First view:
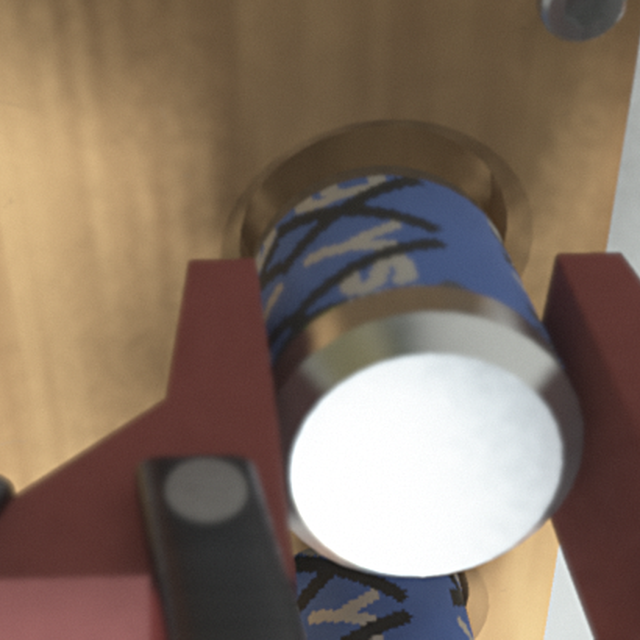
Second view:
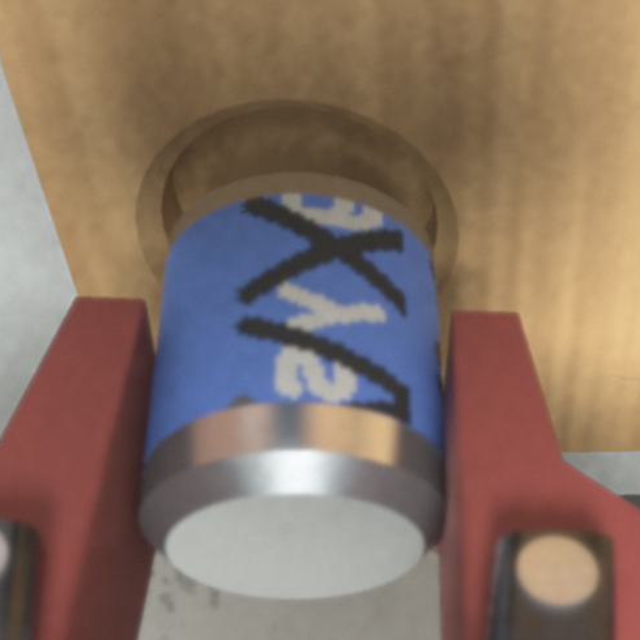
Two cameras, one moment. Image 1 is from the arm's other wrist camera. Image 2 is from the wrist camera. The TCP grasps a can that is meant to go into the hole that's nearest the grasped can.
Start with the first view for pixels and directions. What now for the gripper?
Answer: Swing the can's tail end 11 deg away from the camera, pivoting on its leading end. Then push it straight in.
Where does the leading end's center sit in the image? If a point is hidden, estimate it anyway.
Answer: (373, 271)
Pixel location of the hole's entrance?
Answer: (376, 251)
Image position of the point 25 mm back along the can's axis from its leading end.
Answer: (419, 441)
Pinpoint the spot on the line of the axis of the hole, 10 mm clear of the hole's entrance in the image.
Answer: (395, 326)
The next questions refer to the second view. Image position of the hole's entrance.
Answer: (299, 239)
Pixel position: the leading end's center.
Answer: (303, 247)
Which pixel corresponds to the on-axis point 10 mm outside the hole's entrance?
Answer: (290, 318)
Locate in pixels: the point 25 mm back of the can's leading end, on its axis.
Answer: (297, 511)
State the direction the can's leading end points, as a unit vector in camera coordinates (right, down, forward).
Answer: [-0.06, -0.84, 0.53]
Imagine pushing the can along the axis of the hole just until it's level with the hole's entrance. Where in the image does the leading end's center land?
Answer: (304, 233)
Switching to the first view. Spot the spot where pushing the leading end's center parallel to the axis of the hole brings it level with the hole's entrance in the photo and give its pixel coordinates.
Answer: (370, 258)
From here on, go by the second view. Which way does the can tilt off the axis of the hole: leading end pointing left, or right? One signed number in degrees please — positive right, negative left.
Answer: -4
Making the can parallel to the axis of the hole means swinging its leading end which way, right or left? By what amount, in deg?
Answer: Right, 4 deg
